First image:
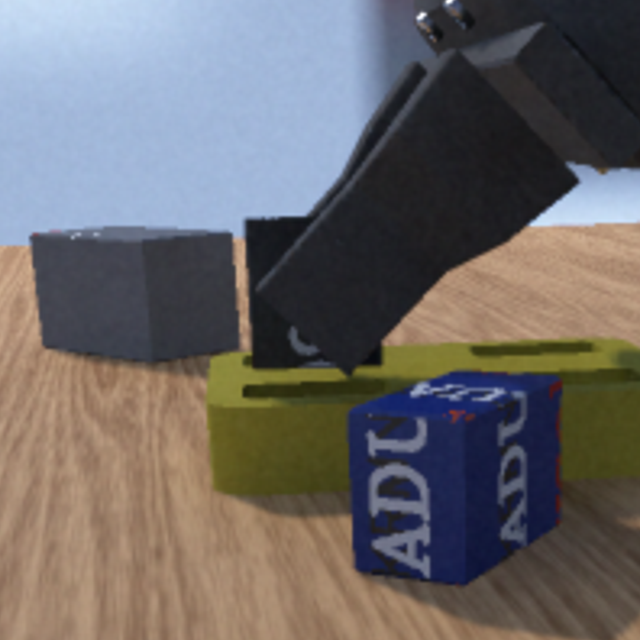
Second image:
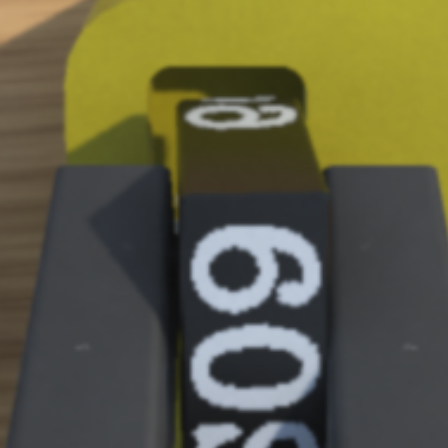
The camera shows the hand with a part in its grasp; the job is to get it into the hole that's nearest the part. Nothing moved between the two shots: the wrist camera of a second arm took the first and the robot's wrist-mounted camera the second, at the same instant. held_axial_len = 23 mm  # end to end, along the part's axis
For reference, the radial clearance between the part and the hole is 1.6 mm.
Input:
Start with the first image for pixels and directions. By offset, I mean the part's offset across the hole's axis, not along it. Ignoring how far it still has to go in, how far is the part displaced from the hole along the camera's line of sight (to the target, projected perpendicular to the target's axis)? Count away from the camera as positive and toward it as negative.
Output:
+1 mm
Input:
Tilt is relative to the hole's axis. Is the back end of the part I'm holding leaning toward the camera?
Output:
No.
